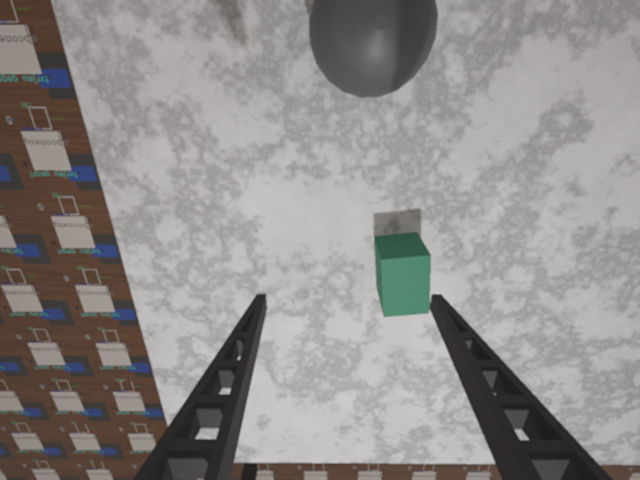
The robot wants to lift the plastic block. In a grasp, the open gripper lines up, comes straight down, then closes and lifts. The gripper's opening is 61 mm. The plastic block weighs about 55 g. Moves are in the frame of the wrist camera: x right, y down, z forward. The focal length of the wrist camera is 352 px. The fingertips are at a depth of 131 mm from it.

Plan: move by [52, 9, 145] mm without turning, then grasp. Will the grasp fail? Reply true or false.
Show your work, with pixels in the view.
Open fingertips: [360, 279] and [438, 279]
Their height above the table: 10 mm
Way in: clear.
The fingers overlap it by 28 mm from their tips.
Width at the pads: 33 mm
Once gripped, the pads press on it about 5° from head-on.
Weight: about 55 g
Center of mass: [400, 273], 11 mm horizontally from the middle of where it's gripped
The pads can hold that.
Answer: false

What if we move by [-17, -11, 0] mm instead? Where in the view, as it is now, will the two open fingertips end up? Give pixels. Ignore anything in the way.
[222, 271] and [385, 271]

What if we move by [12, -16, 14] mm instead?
[299, 256] and [447, 256]
